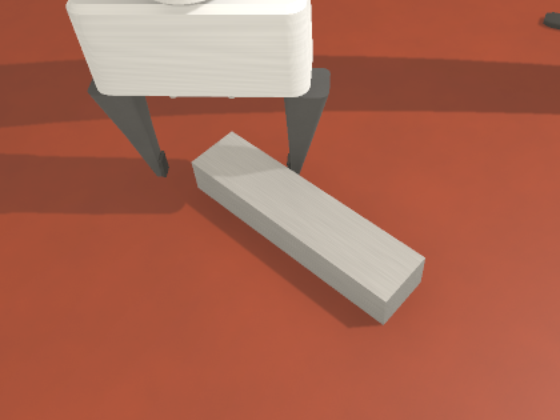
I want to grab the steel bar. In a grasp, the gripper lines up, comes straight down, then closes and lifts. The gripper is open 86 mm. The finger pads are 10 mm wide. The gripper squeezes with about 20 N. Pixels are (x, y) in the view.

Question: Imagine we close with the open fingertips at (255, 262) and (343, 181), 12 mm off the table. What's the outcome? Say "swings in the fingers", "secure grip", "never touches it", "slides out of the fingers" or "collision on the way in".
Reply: secure grip
